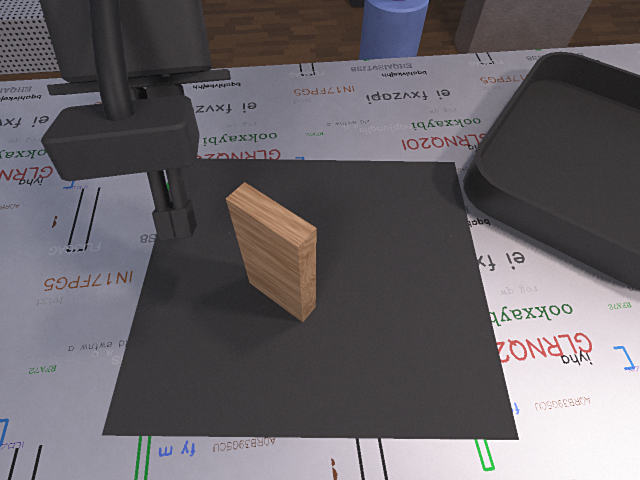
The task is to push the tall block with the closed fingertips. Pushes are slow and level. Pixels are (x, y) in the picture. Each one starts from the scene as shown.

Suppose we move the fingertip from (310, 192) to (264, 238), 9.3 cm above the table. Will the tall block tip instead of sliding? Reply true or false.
true

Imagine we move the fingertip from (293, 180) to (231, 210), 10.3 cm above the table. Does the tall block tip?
Yes
